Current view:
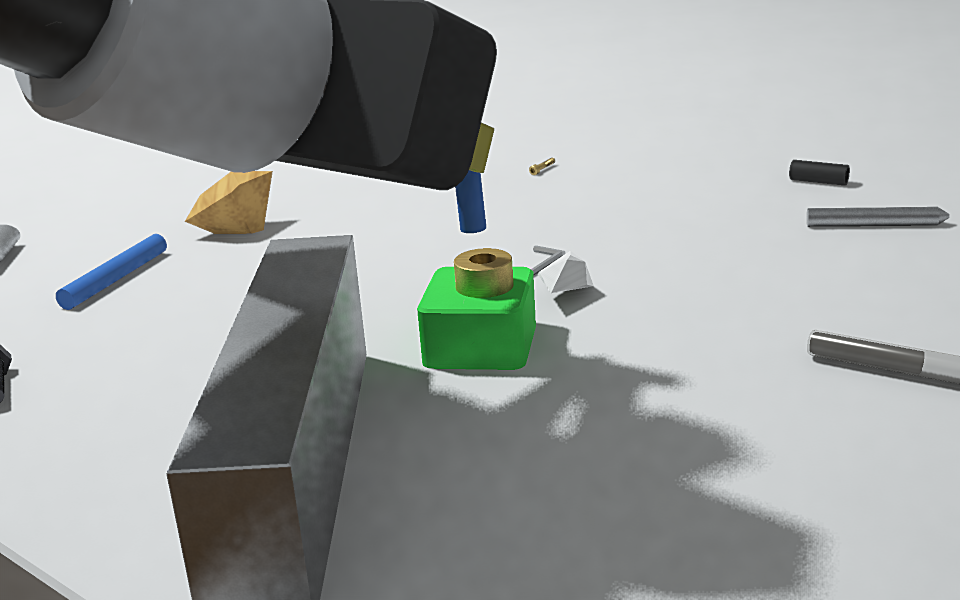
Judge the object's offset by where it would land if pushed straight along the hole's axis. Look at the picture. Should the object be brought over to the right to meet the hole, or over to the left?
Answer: right

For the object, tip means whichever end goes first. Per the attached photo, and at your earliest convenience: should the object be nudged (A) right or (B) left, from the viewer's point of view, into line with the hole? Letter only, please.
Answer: A

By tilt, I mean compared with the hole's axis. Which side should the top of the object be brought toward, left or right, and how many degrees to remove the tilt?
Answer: Right, 2°
